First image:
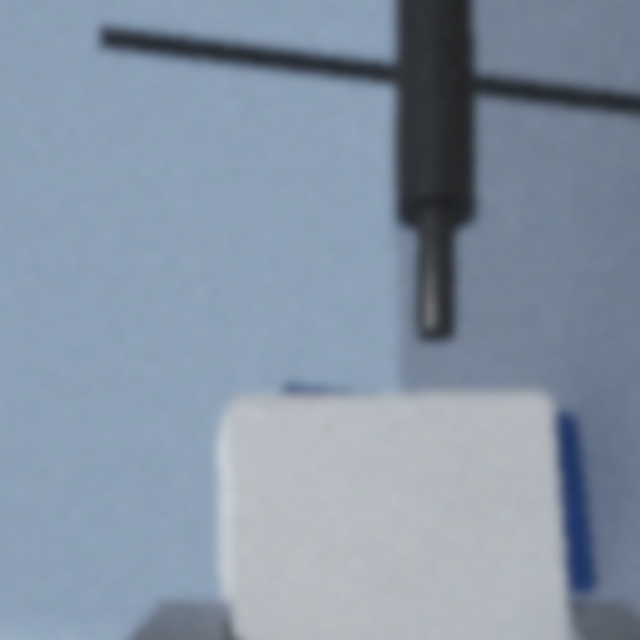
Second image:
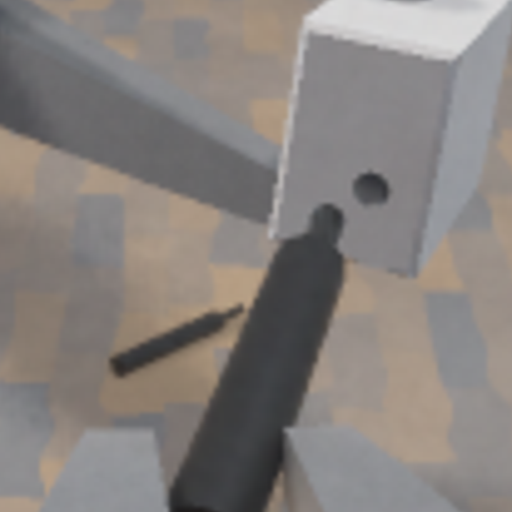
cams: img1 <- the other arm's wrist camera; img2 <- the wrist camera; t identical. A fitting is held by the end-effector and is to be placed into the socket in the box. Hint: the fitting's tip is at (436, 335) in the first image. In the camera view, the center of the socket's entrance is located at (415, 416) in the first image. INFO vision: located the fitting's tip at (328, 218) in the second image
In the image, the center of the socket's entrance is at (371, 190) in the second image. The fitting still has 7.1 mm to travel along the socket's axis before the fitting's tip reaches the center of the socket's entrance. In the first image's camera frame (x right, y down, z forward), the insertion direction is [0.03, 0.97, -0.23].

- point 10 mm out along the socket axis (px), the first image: (409, 313)
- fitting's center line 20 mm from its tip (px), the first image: (435, 147)
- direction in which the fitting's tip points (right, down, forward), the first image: [-0.04, 0.93, -0.36]
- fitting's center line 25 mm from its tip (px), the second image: (287, 324)
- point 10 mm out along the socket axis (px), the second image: (347, 218)
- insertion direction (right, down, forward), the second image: [0.43, -0.30, 0.85]
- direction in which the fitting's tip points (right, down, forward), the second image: [0.31, -0.40, 0.86]
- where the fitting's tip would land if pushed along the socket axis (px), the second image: (345, 198)
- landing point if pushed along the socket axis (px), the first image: (440, 410)

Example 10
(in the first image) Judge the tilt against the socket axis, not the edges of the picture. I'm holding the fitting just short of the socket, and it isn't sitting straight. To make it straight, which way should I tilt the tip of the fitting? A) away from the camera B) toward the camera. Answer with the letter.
A

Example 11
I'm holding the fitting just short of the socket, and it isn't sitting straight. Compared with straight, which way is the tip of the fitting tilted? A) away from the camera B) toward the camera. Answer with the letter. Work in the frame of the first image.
B

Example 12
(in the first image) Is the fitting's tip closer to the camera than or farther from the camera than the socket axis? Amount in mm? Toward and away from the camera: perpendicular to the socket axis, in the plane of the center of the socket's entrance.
2.4 mm closer

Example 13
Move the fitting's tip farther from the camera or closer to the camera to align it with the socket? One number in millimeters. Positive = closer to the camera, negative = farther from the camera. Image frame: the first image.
-2.4

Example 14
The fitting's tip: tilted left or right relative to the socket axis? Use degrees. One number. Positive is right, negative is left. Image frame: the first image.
-3

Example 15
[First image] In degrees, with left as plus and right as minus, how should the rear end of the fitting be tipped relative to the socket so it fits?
+3°
